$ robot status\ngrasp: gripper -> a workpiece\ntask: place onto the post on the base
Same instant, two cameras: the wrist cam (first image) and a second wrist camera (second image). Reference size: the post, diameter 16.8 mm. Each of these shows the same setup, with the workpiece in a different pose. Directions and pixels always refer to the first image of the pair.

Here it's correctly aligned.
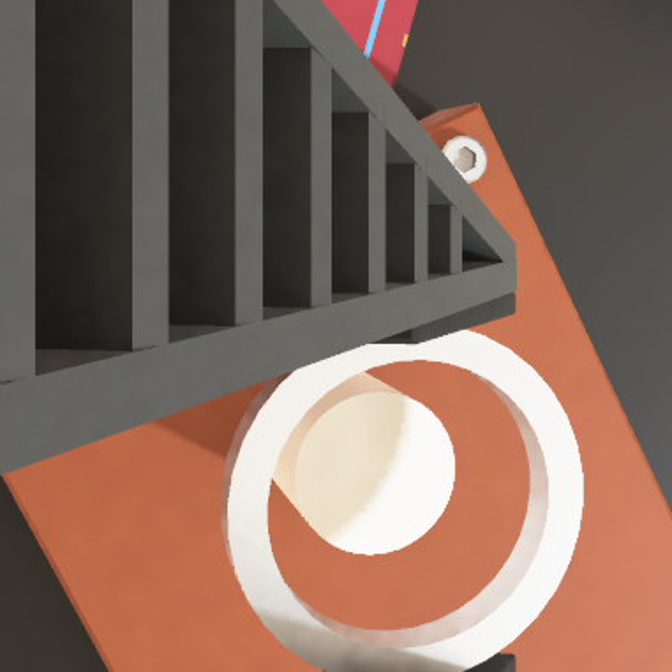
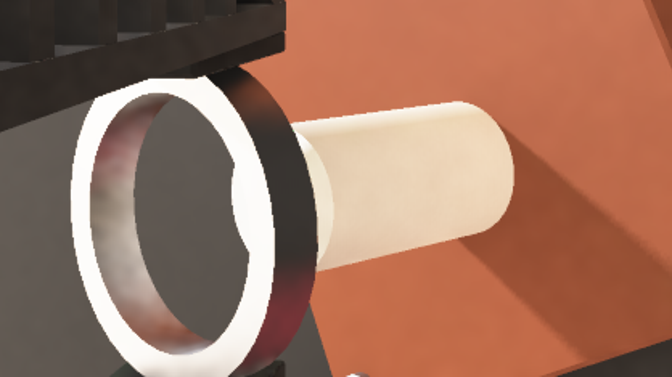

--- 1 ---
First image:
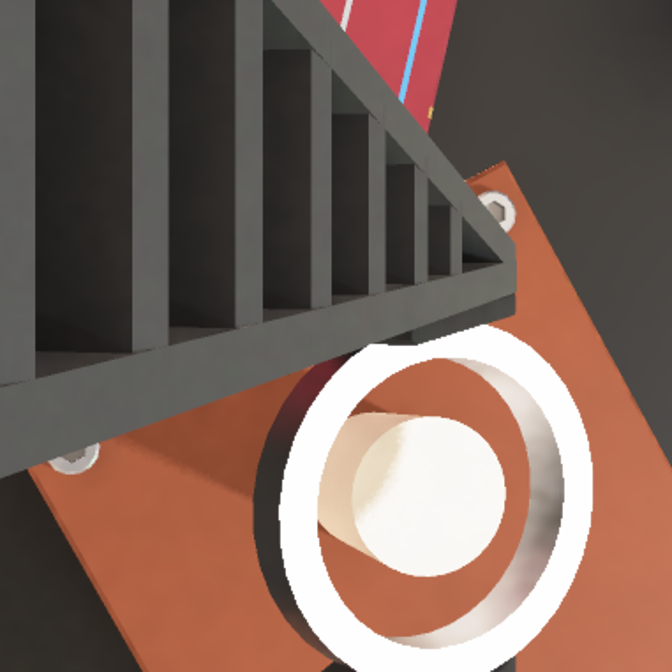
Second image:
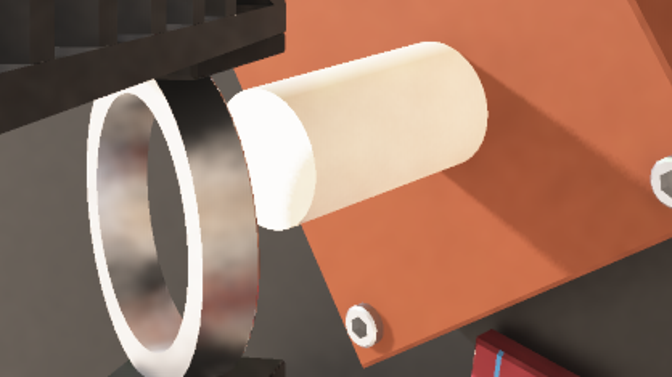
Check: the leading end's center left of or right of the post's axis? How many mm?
5.0 mm left
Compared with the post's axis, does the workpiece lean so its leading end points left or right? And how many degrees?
17 deg left
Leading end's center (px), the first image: [415, 494]

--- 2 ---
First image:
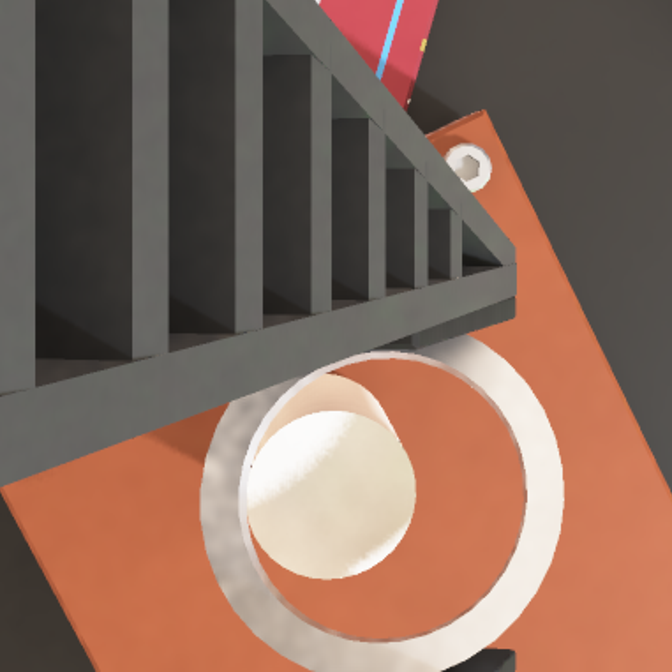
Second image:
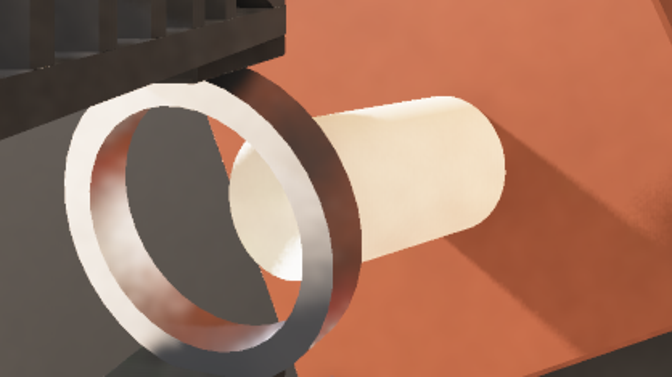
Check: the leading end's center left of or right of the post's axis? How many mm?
5.1 mm right
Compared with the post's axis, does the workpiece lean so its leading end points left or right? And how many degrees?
6 deg right
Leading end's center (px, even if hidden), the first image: [386, 495]

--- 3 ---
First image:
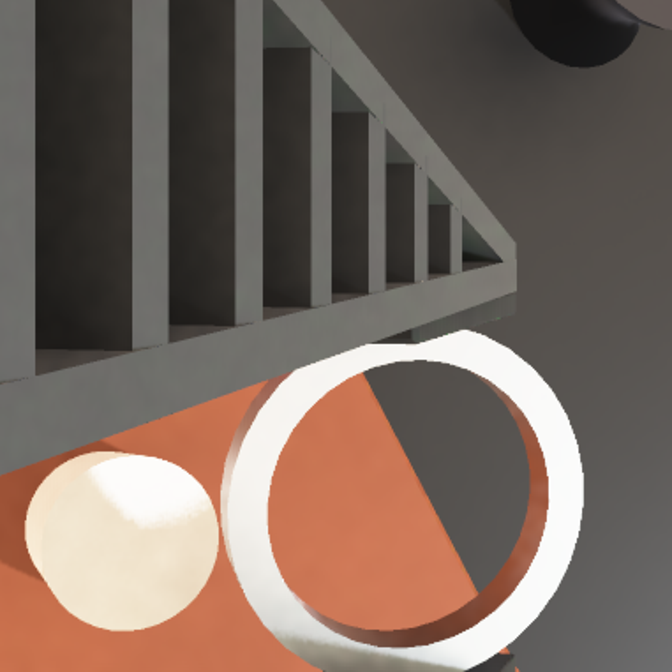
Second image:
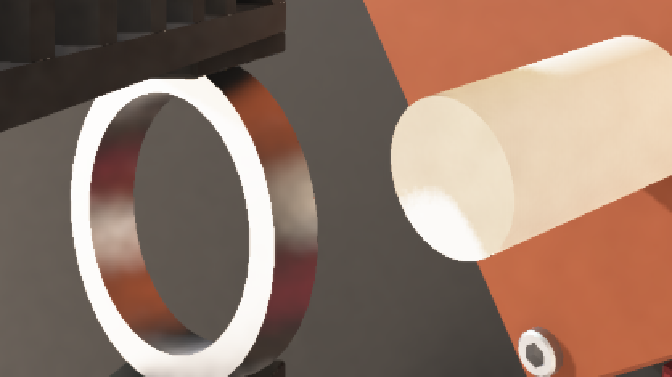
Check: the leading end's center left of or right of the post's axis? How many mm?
23.3 mm right
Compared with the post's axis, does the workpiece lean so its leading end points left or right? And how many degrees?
3 deg right
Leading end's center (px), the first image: [398, 491]
